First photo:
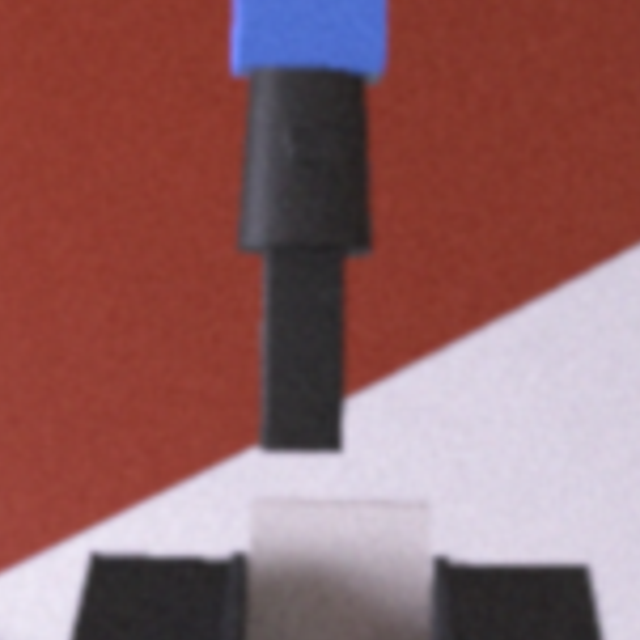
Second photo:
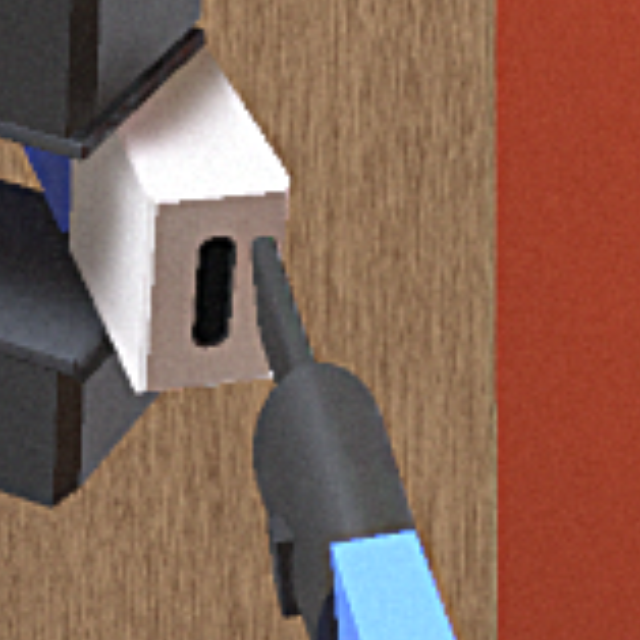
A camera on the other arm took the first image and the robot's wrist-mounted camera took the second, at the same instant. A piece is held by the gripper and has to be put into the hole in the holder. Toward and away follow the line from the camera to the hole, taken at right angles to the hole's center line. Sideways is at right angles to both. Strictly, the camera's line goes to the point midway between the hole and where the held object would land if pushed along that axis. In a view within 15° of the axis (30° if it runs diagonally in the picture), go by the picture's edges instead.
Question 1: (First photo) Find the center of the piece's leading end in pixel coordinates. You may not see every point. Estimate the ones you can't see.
[301, 452]
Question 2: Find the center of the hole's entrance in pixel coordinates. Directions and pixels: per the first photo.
[340, 507]
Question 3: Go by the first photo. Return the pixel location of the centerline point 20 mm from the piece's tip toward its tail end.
[305, 203]
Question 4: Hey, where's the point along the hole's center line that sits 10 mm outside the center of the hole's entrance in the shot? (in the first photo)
[343, 382]
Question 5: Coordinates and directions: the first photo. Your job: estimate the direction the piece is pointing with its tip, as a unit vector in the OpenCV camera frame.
[-0.01, 0.97, -0.25]
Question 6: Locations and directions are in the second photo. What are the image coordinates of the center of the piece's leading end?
[266, 284]
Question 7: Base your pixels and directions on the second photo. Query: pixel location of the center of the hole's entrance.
[214, 292]
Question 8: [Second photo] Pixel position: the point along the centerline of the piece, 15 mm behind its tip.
[316, 440]
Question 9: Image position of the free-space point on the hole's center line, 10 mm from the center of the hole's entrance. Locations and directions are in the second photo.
[266, 389]
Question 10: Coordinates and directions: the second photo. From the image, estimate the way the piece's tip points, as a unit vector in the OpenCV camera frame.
[-0.15, -0.54, 0.83]
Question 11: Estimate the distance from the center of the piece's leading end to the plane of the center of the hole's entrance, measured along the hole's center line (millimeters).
4.6
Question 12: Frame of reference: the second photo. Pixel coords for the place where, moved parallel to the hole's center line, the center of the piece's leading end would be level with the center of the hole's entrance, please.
[242, 242]
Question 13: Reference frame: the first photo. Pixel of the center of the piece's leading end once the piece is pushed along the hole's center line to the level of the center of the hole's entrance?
[299, 509]
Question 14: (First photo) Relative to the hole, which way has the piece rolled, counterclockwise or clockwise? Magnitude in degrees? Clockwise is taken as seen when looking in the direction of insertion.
8.7 degrees counterclockwise
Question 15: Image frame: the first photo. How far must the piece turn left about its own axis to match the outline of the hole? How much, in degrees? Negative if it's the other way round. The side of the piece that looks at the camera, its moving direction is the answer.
8.7
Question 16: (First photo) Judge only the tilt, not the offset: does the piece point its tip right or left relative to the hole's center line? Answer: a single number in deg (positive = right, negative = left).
0.7
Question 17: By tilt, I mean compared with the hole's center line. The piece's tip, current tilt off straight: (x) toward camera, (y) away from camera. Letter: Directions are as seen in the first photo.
y
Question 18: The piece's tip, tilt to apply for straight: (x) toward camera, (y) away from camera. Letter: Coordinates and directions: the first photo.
x
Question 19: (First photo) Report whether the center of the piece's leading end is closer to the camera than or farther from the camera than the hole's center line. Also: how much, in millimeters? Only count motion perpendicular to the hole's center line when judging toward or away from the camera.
1.5 mm farther
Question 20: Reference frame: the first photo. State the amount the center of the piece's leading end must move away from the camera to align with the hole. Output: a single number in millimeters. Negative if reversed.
-1.5
